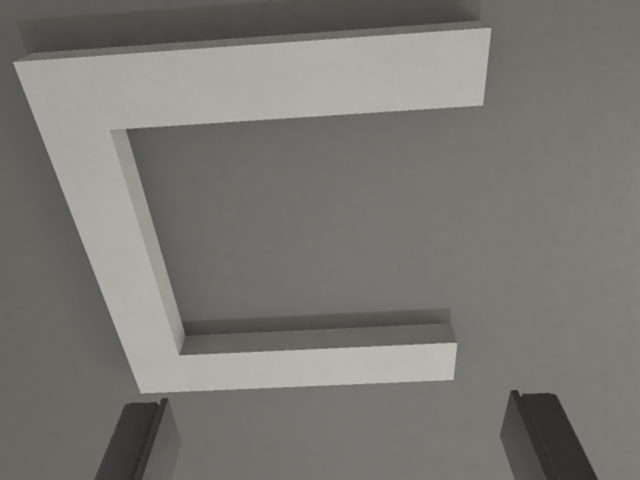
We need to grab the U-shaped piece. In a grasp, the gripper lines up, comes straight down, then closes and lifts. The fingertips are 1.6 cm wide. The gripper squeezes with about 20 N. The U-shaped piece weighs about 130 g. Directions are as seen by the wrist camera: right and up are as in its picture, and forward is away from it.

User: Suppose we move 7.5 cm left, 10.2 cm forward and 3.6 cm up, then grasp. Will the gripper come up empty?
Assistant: No.

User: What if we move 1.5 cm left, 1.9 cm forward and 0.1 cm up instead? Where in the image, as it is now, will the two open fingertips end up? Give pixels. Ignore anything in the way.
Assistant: (138, 390) and (418, 383)

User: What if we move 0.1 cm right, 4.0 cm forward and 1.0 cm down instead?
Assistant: (218, 405) and (460, 400)

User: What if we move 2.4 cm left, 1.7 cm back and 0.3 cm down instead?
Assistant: (27, 470) and (413, 462)

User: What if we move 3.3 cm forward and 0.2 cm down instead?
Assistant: (208, 386) and (462, 380)

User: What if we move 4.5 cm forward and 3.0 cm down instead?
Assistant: (216, 463) and (451, 458)
